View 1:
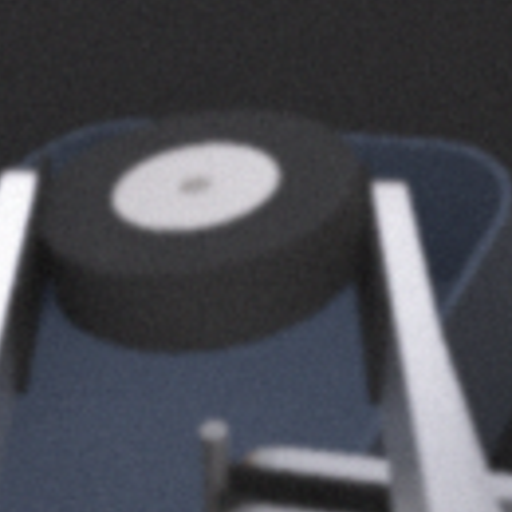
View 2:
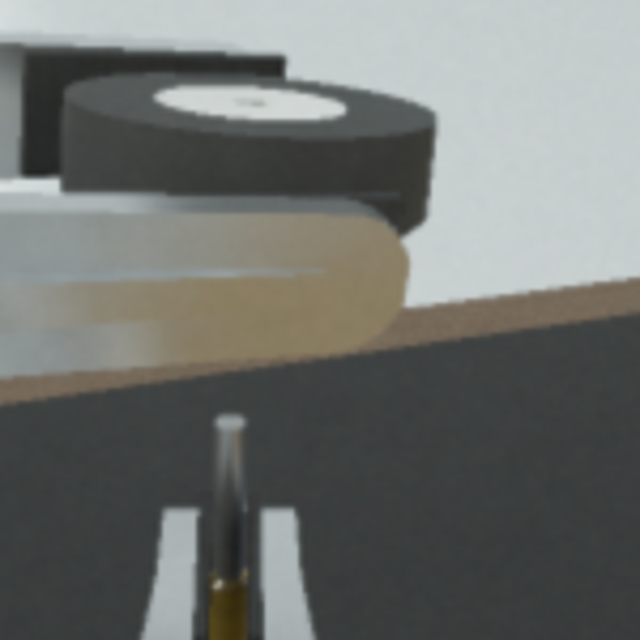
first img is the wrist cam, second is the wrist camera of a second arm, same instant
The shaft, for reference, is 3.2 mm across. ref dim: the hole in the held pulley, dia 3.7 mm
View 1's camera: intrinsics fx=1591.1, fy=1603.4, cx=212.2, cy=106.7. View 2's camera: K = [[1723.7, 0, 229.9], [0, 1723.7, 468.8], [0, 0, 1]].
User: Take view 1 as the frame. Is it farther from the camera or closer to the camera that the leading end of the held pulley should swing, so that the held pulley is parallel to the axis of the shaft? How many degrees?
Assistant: Farther, 5.7°
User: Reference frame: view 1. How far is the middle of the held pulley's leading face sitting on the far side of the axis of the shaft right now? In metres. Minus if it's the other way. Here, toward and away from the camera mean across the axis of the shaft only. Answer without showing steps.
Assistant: +0.0011
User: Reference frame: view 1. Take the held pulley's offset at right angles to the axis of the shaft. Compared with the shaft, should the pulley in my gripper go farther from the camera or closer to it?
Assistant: It should go closer to the camera.
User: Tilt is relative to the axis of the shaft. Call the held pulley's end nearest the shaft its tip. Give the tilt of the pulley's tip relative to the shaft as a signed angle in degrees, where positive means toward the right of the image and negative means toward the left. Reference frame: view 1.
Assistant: +7.8°
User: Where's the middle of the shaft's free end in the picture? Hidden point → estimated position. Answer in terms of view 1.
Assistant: (214, 430)
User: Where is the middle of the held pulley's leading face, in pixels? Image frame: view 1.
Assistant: (210, 264)
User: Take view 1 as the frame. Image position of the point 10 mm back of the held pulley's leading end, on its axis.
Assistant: (195, 186)
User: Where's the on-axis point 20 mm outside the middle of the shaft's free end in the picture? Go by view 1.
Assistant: (210, 296)
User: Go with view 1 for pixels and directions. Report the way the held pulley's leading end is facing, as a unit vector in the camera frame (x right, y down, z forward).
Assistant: [0.16, 0.89, 0.43]
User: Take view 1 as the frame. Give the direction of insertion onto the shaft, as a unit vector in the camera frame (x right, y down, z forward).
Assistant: [0.02, 0.85, 0.52]
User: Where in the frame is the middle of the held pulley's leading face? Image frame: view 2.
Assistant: (243, 207)
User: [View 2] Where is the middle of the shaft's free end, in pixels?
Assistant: (230, 422)
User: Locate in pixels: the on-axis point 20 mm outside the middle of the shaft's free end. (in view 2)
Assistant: (232, 243)
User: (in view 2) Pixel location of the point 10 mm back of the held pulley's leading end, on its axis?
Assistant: (250, 104)
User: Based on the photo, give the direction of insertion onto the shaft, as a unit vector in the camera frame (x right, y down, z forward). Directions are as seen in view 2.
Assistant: [-0.01, 0.86, 0.50]
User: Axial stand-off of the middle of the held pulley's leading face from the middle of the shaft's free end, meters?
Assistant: 0.0237 m
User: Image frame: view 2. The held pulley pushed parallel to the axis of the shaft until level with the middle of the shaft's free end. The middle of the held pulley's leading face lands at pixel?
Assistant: (240, 421)
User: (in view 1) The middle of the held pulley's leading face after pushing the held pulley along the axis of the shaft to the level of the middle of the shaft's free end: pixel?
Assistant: (214, 423)
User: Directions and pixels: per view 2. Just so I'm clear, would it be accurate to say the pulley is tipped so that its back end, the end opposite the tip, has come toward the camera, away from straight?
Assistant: No
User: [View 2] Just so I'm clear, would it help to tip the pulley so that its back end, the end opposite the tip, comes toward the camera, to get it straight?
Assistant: Yes
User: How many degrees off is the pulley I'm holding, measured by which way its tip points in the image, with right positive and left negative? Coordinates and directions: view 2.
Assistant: -3.1°
